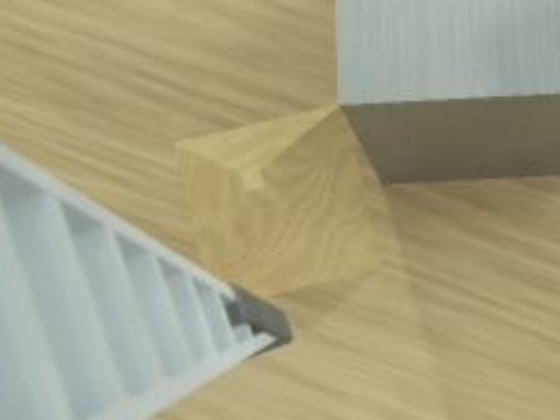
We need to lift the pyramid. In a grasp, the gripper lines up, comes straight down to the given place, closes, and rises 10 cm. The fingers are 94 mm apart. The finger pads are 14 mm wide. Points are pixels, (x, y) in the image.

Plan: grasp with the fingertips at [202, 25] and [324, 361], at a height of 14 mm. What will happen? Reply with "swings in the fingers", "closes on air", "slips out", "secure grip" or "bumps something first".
slips out
